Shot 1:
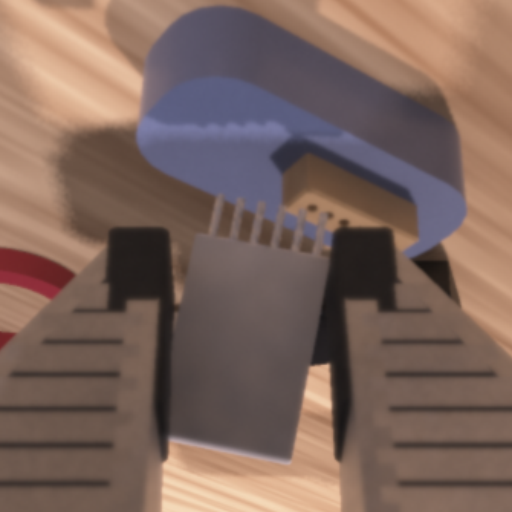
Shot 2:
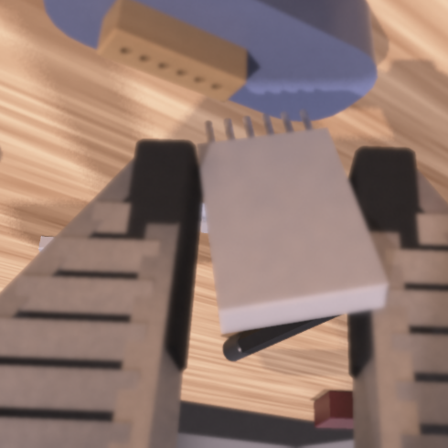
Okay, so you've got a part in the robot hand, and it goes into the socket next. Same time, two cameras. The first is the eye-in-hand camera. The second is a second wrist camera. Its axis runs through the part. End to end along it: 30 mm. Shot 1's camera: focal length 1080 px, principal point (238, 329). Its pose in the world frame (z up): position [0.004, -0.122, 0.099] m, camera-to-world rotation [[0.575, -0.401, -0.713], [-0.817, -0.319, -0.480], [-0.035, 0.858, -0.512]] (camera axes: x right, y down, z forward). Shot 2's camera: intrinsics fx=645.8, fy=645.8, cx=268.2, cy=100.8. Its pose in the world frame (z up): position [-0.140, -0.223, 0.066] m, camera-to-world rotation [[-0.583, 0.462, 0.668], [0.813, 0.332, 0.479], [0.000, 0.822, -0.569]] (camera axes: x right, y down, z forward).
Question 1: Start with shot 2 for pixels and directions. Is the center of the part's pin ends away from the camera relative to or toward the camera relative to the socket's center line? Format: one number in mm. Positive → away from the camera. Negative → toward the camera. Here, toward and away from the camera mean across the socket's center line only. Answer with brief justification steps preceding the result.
Shot 2: tip at (256, 117), socket at (173, 70)
Shot 1: tip at (272, 204), socket at (351, 226)
Let g be the gap along the axis, d the offset away from shot 2's camera, and s the offset to the right in shot 2
s ≈ 10.9 mm
In shot 2 it looks 5.0 mm out along the axis: 0.8 g + 0.6 d - 0.05 s = 5.0
In shot 1 it looks -3.0 mm out along the axis: 0.81 g - 0.58 d - 0.11 s = -3.0
Solving: g = 2.2 mm, d = 6.2 mm
Final answer: 6.2

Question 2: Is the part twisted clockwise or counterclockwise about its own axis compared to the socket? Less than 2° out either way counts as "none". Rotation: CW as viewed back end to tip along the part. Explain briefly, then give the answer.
Across its tip, its midline runs from (205, 123) to (305, 111)
Matched to the socket, that would run from (212, 99) to (296, 134)
So it's rolled about 34° counterclockwise
Final answer: Counterclockwise

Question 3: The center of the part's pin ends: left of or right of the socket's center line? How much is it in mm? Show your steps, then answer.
Tip at (256, 117), socket at (173, 70)
Gap along the axis ≈ 2.3 mm
Pushed straight in, it lands at (256, 103)
Its miss has a component of 84.3 px right
Scale that way ≈ 7.76 px/mm
Offset = 84.3 / 7.76 = 10.9 mm
Final answer: Right, 10.9 mm

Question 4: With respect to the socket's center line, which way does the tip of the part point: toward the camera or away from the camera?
Away

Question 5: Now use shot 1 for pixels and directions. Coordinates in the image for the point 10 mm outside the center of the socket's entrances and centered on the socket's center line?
(353, 292)

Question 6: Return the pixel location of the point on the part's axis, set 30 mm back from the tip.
(221, 448)

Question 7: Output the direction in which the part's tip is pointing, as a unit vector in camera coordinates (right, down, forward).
[0.20, -0.96, 0.20]

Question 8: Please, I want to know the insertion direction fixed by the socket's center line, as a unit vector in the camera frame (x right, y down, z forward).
[0.04, -0.86, 0.51]

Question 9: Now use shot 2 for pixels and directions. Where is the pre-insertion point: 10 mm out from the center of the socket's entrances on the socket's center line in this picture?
(166, 139)

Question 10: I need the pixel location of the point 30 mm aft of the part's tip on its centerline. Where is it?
(305, 308)

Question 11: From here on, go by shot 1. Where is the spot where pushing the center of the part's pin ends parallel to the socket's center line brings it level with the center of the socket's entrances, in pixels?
(272, 189)
